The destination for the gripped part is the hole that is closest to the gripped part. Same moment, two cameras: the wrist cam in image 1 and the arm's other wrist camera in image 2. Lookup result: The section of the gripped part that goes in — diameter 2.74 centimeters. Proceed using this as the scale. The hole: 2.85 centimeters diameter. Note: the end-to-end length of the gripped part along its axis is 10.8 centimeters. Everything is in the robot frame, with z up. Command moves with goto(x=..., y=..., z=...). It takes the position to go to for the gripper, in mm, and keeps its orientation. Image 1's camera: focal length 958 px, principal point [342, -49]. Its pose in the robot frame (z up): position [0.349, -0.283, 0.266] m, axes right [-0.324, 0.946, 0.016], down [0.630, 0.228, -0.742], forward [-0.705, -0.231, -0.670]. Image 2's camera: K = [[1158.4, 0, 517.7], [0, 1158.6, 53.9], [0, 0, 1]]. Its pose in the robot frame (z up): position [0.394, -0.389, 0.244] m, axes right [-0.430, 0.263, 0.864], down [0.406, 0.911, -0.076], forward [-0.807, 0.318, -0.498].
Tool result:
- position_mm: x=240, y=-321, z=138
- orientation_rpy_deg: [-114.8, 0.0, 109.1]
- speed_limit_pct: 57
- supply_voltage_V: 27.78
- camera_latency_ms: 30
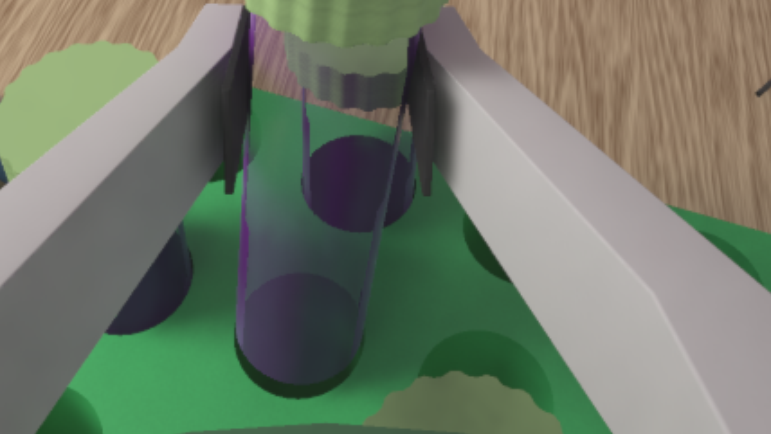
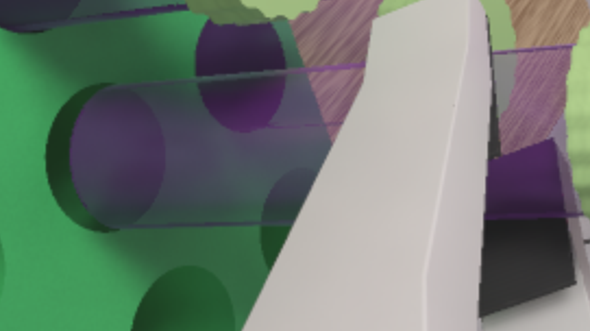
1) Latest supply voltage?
27.78 V

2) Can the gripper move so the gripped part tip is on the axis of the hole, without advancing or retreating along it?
goto(x=240, y=-321, z=138)
